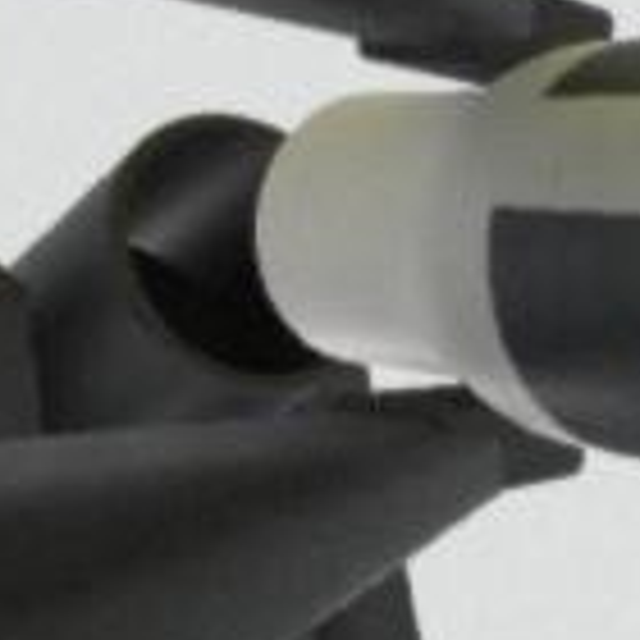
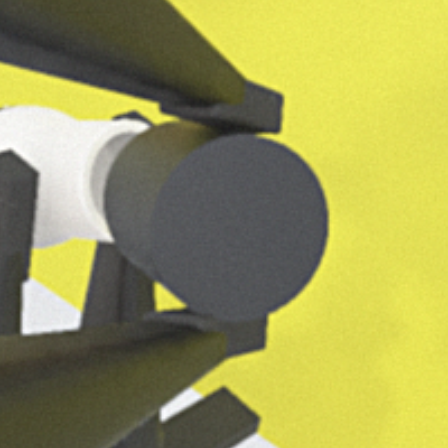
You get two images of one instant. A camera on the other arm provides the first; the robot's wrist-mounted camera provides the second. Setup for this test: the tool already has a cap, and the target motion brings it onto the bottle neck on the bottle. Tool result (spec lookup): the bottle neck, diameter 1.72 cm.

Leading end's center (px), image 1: (250, 249)
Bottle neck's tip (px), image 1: (371, 227)
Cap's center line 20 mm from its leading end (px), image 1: (124, 351)
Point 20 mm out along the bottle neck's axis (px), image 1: (216, 216)
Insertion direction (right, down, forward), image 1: [0.62, 0.04, -0.78]
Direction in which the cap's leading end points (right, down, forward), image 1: [0.58, -0.39, -0.72]
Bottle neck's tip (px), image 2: (131, 181)
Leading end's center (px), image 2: (181, 198)
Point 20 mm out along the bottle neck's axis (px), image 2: (229, 185)
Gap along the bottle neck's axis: 13 mm
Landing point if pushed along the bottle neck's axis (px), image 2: (121, 195)
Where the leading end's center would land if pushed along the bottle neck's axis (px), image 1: (351, 258)

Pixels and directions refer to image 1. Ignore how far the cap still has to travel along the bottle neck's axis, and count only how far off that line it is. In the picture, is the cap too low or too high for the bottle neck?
It's too low in the picture.

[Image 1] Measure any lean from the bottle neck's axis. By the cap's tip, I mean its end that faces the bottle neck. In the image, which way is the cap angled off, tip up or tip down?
Tip up

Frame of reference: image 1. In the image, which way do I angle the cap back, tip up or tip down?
Tip down

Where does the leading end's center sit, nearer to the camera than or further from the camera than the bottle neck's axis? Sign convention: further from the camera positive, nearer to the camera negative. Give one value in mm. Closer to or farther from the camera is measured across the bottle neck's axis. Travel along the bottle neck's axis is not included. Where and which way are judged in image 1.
-1

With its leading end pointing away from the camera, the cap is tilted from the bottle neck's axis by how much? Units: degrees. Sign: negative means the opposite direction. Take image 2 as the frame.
24.1

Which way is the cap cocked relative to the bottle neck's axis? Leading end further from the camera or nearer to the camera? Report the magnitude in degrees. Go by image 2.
Further, 24.1 deg
